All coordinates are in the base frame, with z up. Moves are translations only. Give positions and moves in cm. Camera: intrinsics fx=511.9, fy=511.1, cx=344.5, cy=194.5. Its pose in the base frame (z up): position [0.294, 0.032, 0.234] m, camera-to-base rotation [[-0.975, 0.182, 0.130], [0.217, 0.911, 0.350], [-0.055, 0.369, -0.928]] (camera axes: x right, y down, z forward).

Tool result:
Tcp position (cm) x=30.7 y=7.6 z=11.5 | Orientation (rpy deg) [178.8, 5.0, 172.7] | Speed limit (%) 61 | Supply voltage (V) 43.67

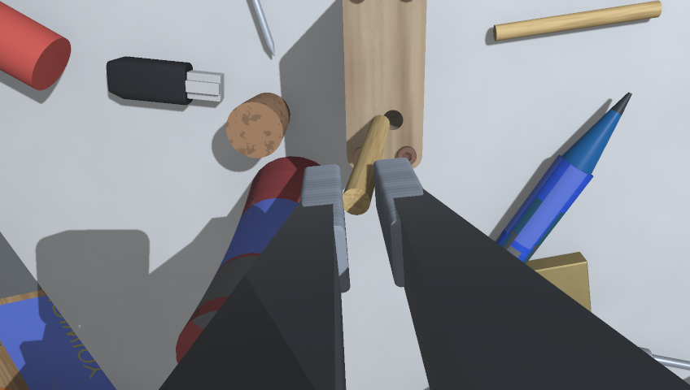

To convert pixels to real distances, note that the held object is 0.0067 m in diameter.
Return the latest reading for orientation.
[178.8, 5.0, 172.7]
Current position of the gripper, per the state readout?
x=30.7 y=7.6 z=11.5
